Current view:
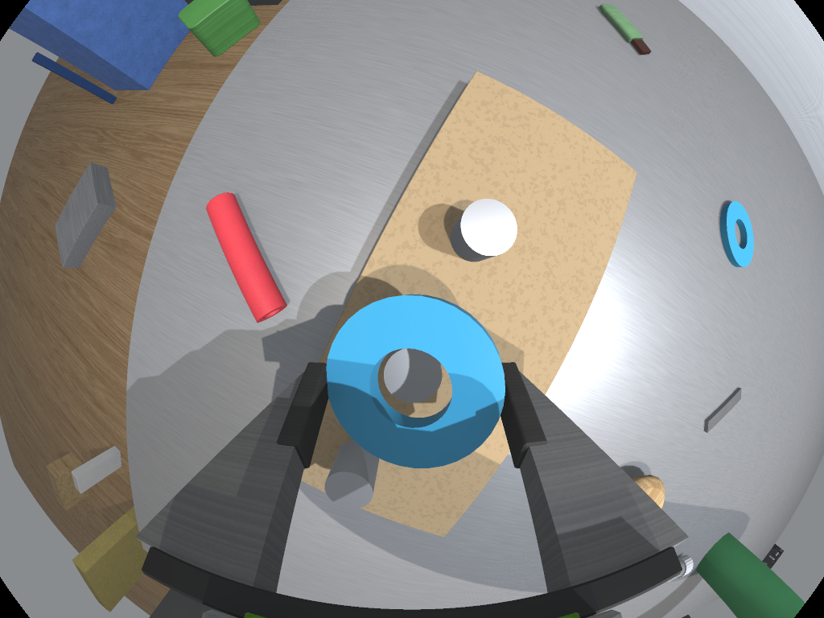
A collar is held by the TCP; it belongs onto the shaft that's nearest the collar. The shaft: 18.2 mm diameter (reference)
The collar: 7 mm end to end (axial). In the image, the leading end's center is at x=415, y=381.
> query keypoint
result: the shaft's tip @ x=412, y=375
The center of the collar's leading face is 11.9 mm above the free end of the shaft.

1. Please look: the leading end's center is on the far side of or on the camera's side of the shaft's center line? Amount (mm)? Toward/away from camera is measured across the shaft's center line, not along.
Camera's side, 1.9 mm
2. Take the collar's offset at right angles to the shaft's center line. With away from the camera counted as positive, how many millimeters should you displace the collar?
1.9 mm
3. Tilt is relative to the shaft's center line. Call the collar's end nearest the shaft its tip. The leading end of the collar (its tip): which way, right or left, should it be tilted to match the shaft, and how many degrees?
Left, 13°
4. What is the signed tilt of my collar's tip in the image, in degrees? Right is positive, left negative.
13°
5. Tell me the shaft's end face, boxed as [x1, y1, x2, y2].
[383, 347, 441, 402]
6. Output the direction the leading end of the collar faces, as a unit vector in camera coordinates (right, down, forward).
[0.23, -0.08, 0.97]
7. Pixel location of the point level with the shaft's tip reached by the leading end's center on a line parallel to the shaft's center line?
x=414, y=369
